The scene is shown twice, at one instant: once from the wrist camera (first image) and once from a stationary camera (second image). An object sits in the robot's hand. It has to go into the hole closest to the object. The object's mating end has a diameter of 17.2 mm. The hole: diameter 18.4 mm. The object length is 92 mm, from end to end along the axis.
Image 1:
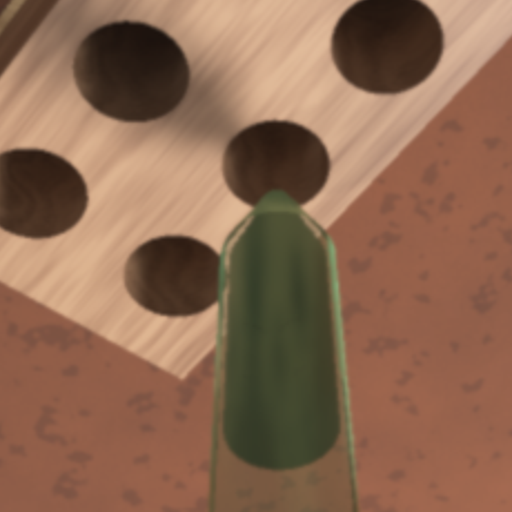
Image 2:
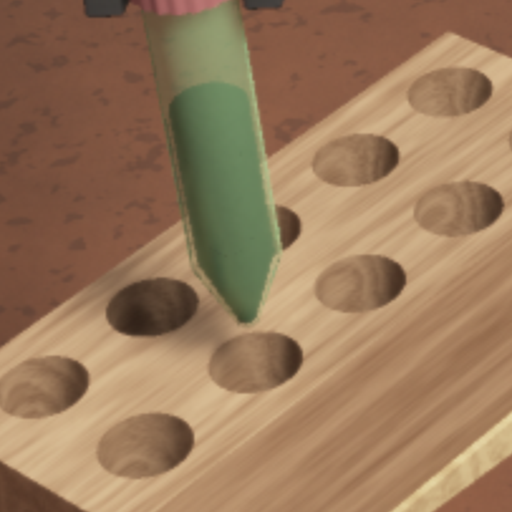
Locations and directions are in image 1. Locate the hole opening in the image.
(276, 166)
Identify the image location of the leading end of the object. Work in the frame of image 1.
(276, 201)
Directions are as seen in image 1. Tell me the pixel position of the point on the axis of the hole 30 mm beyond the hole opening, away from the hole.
(277, 275)
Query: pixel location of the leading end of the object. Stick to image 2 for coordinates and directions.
(247, 320)
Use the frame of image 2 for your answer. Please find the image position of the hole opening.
(255, 362)
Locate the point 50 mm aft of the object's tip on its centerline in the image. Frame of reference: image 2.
(209, 108)
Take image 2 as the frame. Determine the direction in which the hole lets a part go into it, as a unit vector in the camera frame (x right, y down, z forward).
[0.07, 0.81, 0.59]
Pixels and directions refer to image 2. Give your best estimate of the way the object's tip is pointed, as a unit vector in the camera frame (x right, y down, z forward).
[0.07, 0.81, 0.59]
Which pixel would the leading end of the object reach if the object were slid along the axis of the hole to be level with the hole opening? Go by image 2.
(255, 362)
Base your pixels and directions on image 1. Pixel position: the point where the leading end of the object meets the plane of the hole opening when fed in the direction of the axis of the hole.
(276, 167)
